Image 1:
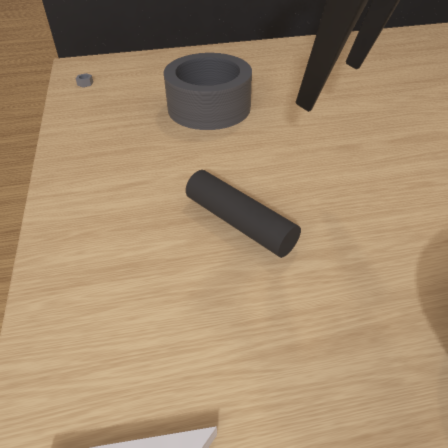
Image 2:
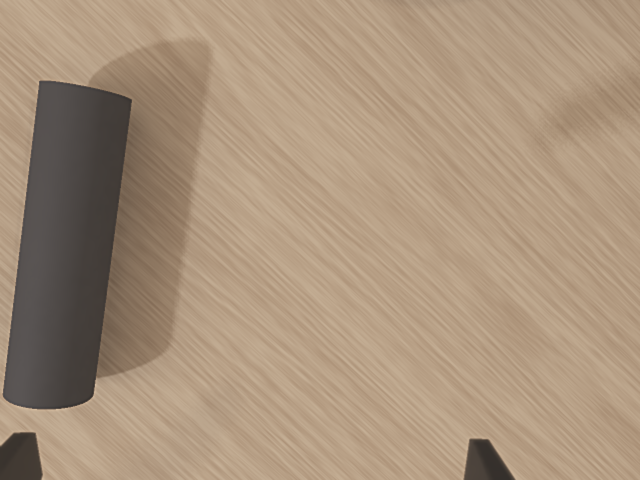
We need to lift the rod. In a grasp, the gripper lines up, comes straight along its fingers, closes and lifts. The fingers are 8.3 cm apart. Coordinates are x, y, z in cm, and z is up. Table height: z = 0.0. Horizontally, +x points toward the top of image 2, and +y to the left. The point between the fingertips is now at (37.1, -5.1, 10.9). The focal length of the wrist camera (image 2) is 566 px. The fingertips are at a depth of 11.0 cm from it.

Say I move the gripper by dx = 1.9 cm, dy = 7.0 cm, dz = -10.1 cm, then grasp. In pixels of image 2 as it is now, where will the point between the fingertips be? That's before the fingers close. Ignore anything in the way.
(88, 282)

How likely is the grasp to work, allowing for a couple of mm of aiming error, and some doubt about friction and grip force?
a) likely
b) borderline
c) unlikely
a
